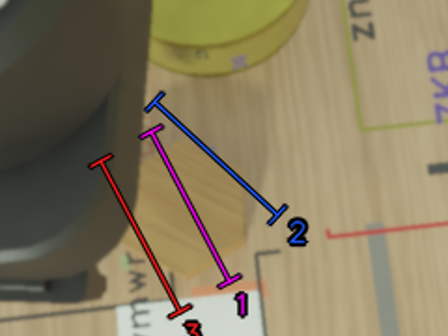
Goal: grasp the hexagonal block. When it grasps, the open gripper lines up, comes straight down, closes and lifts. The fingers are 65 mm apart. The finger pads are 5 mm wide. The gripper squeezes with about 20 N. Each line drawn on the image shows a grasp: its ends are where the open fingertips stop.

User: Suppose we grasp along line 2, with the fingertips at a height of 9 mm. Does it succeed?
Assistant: No
